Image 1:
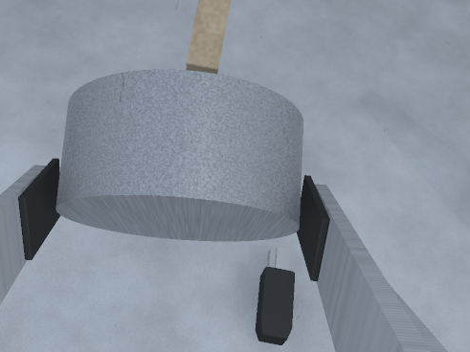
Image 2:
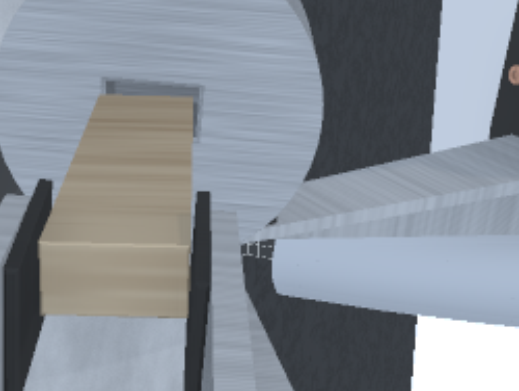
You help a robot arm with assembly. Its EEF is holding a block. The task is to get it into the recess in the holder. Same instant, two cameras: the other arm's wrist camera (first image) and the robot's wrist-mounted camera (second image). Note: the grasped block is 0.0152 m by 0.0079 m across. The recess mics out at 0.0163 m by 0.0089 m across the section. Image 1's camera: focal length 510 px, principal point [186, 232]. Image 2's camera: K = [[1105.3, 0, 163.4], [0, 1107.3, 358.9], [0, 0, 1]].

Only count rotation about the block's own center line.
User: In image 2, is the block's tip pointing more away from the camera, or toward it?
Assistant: away
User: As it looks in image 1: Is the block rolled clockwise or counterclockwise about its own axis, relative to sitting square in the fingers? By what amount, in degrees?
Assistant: clockwise, 2.9°
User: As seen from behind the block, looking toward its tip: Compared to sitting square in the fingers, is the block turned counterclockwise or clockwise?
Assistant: counterclockwise
